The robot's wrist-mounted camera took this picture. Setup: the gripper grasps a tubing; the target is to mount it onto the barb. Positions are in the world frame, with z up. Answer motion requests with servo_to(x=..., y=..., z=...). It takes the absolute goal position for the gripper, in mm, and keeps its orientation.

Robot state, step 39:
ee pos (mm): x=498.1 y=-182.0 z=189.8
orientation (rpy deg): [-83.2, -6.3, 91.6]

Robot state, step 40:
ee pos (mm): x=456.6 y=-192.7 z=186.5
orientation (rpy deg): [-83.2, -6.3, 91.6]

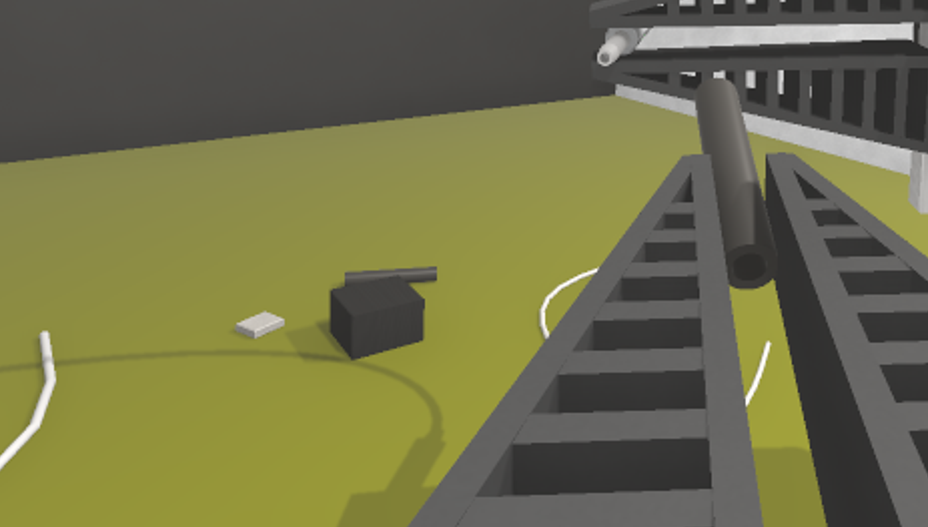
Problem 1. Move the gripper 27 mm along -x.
servo_to(x=429.6, y=-192.7, z=186.5)

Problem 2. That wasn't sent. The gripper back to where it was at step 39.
servo_to(x=498.1, y=-182.0, z=189.8)
